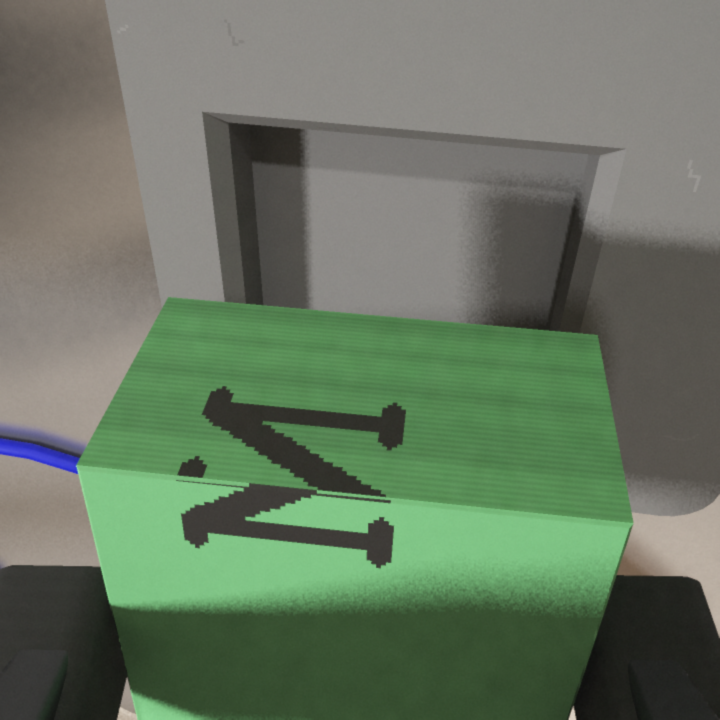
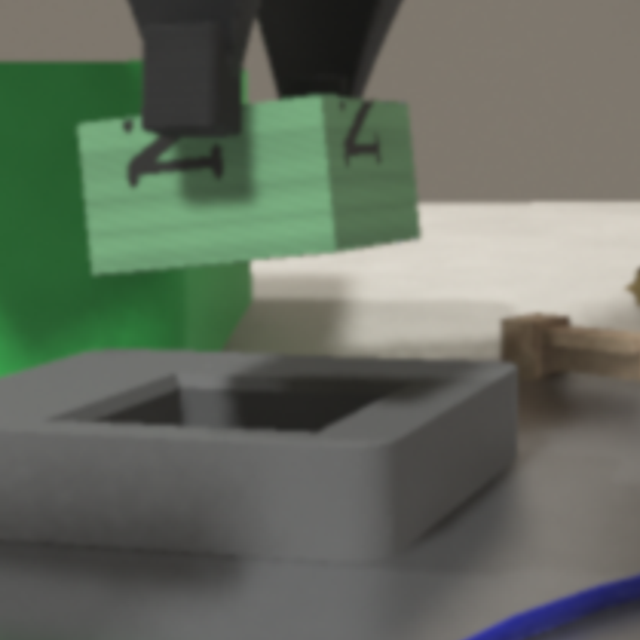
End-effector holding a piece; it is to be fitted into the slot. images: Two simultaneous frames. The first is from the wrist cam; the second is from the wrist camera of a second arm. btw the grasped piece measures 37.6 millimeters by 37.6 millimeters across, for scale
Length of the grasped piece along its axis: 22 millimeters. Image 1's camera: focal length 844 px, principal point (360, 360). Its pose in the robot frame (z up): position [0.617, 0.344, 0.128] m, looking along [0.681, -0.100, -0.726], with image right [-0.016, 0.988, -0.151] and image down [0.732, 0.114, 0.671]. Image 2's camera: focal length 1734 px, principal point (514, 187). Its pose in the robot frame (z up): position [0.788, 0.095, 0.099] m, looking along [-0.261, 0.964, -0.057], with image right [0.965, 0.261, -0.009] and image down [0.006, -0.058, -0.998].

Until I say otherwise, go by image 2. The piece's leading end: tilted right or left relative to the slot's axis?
Right

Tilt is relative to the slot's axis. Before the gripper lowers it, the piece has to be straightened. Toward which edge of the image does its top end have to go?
Right

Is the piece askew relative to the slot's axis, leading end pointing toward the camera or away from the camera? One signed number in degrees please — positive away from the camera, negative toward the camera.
-4.2

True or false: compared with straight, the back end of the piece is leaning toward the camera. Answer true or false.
false

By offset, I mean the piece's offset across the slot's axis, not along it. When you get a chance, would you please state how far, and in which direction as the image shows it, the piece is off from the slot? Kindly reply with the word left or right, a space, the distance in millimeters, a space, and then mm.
right 4.3 mm

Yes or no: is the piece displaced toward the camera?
Yes

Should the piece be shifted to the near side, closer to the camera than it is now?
No

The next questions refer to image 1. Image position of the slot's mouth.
(398, 296)

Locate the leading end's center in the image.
(371, 468)

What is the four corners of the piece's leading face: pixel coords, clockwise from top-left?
(169, 295), (597, 333), (530, 605), (203, 569)

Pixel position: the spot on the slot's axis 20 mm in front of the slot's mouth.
(375, 421)

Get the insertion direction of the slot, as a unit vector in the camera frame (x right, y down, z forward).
[0.15, -0.67, 0.73]

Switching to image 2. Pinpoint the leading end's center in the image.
(265, 256)

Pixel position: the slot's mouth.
(239, 400)

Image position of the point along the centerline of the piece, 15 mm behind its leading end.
(255, 158)

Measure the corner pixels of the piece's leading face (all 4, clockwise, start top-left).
(92, 275), (205, 259), (421, 239), (336, 253)

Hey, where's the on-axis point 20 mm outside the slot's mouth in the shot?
(236, 270)

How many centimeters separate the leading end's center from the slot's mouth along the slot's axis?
2.21 cm

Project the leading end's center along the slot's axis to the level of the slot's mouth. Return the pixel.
(267, 401)

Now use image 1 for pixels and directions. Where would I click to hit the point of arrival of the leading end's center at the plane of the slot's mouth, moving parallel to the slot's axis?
(397, 327)

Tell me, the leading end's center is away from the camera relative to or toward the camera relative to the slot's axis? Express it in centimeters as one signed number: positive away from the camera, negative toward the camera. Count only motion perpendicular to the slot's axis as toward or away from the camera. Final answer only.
0.47

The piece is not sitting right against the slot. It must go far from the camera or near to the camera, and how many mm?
Near to the camera, by 4.7 mm.
